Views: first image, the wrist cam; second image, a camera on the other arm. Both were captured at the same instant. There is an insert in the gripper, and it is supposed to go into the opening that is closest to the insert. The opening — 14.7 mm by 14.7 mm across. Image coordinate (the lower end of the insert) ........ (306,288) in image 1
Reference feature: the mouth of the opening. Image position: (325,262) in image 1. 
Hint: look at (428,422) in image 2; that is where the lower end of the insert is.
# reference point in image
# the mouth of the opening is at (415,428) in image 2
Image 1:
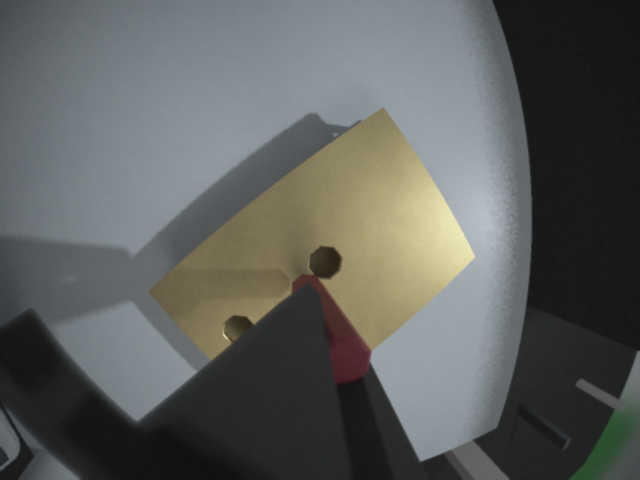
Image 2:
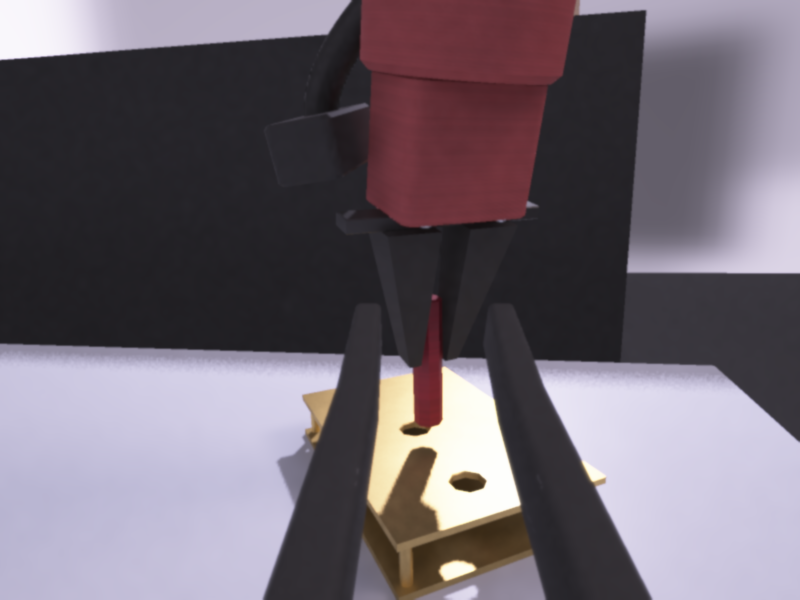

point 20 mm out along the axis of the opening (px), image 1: (335,272)
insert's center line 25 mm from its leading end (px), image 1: (316,308)
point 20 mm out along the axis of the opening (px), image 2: (414,392)
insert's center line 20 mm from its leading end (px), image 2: (427,383)
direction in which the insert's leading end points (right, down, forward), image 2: [0.03, 0.97, 0.24]
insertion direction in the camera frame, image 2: [0.03, 0.97, 0.24]
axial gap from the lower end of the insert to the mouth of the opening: 9.5 mm
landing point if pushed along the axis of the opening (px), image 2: (428,439)
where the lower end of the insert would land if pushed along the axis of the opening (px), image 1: (304,282)
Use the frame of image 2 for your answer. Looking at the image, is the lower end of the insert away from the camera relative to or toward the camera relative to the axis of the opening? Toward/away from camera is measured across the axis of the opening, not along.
toward
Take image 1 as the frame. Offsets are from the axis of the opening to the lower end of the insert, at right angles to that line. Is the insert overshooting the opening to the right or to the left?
left
